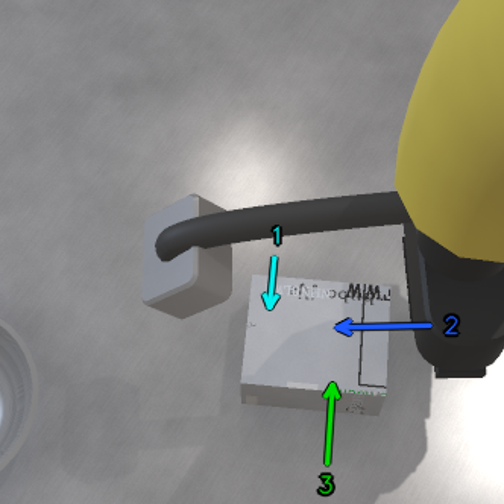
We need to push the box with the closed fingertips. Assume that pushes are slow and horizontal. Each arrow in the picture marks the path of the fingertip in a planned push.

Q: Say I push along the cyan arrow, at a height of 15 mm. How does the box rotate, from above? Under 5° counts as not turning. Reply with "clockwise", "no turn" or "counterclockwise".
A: counterclockwise
